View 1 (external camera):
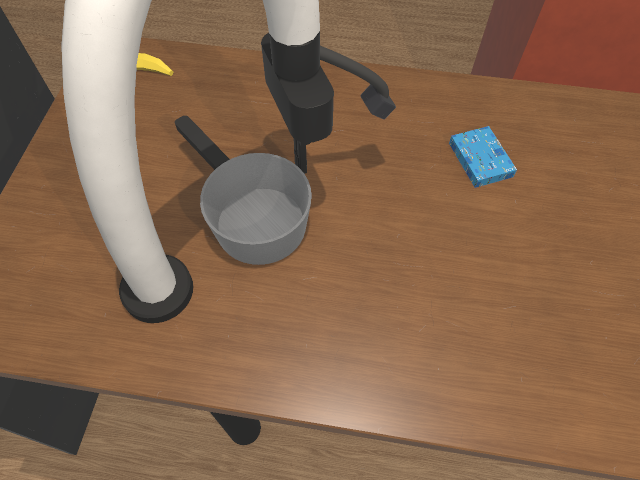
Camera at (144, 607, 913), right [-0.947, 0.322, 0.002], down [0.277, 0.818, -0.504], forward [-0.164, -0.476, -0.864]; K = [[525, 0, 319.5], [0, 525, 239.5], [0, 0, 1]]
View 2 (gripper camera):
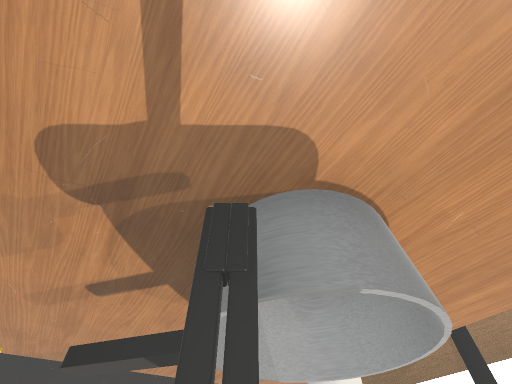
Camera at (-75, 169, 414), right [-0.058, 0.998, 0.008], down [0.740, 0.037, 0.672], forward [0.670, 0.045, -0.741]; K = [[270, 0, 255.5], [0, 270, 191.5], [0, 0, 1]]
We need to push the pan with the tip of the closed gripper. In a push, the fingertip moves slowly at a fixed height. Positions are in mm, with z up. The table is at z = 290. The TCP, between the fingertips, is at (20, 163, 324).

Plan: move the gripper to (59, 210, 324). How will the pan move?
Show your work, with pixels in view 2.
The push goes from (231, 211) to (311, 260).
In view 2, it goes mostly right.
The center of mass is at (296, 283). Projected to the push's height, it's at (298, 292).
The push's line passes above the center of mass.
Pushing right, above the center of mass, turns it clockwise.
Answer: It slides, and turns clockwise by about 20° (seen from above).

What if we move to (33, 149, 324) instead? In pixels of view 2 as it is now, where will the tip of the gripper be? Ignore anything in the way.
(204, 227)

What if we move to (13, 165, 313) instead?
(236, 185)
